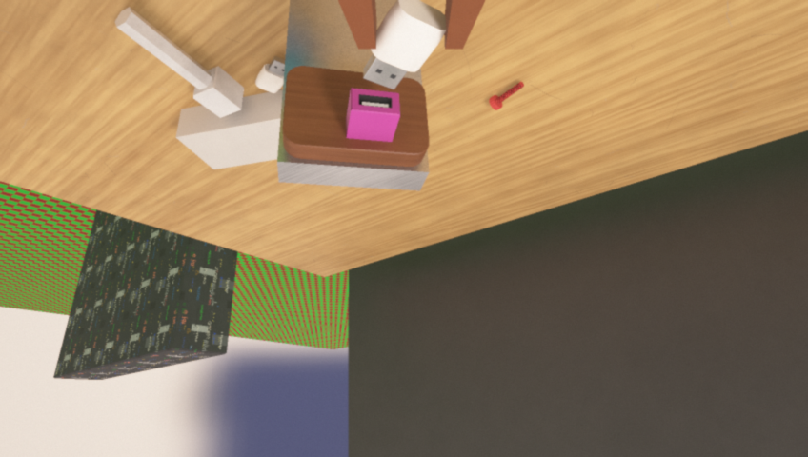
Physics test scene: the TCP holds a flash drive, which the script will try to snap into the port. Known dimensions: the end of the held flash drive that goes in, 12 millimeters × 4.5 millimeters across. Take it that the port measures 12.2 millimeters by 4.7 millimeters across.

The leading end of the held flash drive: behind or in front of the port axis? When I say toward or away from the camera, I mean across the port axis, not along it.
Behind
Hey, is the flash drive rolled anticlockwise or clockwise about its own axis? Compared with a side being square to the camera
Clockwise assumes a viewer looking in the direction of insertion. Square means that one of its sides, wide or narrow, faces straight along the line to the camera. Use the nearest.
Anticlockwise
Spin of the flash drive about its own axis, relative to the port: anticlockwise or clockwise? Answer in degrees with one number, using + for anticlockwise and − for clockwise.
-2
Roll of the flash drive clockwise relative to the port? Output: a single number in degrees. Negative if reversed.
2
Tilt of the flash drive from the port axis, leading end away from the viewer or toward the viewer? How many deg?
3° toward
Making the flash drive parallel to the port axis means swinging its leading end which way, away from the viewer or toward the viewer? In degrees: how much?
3° away
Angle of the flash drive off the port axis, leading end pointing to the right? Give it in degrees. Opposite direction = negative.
-16
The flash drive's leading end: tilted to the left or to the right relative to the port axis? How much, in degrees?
16° left
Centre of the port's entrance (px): (375, 101)
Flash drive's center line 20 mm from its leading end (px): (406, 38)
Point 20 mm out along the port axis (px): (385, 60)
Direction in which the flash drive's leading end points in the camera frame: [-0.48, 0.37, 0.80]
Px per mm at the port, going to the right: 2.8
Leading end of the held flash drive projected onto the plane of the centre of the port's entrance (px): (375, 94)
